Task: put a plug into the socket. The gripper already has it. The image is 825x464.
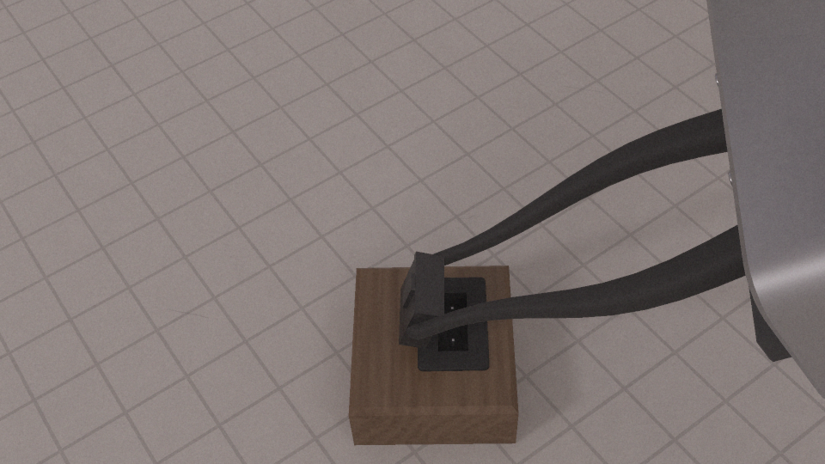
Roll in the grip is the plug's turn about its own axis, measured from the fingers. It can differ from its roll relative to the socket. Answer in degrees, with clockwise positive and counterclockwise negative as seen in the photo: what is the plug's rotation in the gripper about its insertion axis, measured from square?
-5.5°
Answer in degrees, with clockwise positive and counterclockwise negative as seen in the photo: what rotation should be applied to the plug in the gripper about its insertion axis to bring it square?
+5.5°
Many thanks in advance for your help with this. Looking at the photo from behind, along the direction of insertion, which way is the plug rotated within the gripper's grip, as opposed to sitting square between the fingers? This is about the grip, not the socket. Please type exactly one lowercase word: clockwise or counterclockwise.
counterclockwise
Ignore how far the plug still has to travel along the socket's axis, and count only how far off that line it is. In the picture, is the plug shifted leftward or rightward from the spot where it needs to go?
It's shifted leftward.
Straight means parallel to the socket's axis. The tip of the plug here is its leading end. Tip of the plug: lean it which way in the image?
Right
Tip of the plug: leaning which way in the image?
Left
